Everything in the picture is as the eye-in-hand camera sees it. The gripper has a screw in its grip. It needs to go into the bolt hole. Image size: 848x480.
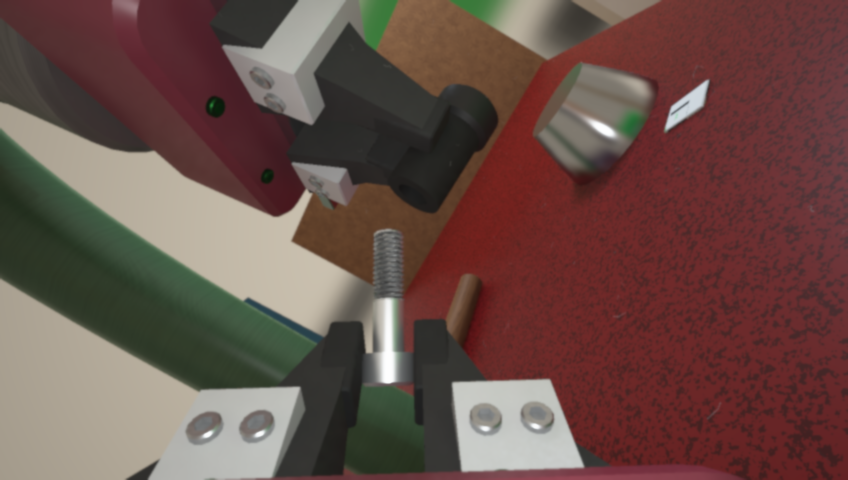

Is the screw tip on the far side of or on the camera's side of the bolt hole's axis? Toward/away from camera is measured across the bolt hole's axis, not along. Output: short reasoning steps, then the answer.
Leading end at [388, 234], bolt hole at [412, 195]
Gap along the axis ≈ 11.7 mm
Pushed straight in, it lands at [411, 199]
Its miss has a component of 4.5 px away from the camera
Scale that way ≈ 1.34 px/mm
Offset = 4.5 / 1.34 = 3.4 mm
Answer: far side
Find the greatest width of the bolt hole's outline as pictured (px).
33 px
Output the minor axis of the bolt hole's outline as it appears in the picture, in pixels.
12 px
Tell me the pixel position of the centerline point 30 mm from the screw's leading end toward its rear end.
[388, 351]
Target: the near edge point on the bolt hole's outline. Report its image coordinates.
[415, 189]
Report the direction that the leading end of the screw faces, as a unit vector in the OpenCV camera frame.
[-0.03, -0.94, 0.33]
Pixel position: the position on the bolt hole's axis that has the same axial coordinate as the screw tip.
[389, 230]
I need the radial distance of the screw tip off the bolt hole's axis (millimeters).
3.4 mm
